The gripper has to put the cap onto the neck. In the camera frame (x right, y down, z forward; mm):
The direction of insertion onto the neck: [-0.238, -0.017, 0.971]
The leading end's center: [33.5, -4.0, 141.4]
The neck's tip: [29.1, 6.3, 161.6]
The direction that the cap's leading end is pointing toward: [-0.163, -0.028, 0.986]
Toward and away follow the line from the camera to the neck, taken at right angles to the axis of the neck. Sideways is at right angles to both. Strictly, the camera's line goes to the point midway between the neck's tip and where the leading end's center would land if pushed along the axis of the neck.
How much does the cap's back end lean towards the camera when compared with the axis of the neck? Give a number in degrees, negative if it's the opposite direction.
4
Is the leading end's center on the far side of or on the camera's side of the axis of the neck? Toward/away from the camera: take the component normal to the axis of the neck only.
Camera's side
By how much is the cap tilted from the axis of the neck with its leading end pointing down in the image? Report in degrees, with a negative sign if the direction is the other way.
-1
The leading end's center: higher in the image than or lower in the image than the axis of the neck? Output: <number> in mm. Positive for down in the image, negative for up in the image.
-11
